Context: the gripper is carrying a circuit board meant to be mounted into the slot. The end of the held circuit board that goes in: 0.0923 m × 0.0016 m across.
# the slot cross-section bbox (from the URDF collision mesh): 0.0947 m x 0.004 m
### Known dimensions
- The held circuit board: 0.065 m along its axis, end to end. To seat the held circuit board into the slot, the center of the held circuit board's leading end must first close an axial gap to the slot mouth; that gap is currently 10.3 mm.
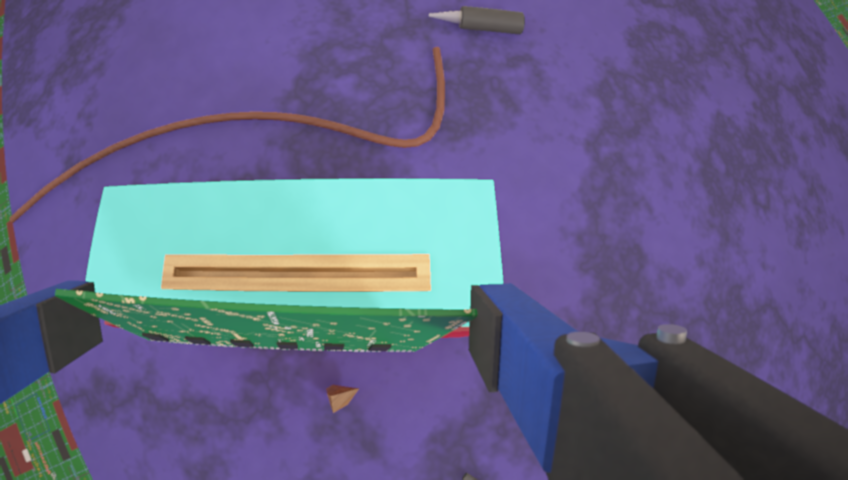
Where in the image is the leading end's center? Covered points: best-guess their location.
(279, 346)
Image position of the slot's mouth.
(288, 272)
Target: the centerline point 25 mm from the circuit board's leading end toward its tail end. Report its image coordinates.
(272, 336)
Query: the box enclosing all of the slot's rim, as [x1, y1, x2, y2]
[173, 266, 416, 277]
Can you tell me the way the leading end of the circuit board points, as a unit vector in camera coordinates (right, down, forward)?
[-0.23, 0.34, 0.91]
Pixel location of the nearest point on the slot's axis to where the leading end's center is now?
(282, 264)
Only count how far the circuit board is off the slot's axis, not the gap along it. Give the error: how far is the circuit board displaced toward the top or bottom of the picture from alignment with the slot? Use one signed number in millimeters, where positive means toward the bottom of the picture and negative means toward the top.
+28.7 mm
